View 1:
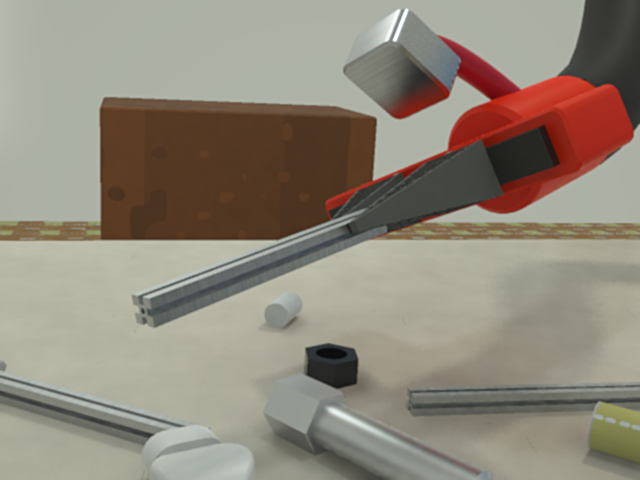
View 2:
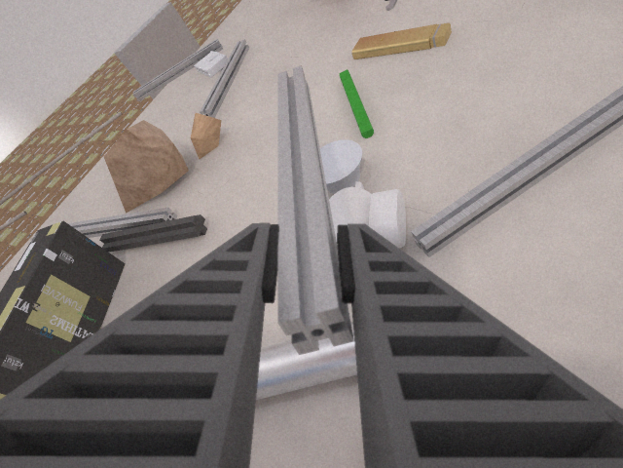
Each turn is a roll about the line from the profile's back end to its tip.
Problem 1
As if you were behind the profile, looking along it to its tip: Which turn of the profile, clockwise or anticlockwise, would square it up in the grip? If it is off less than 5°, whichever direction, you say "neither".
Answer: clockwise

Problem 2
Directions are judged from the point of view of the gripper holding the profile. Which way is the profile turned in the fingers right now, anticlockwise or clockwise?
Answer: anticlockwise

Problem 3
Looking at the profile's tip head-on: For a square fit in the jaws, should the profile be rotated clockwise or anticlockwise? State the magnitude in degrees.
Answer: anticlockwise, 19°

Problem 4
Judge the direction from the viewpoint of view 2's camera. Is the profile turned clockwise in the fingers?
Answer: no
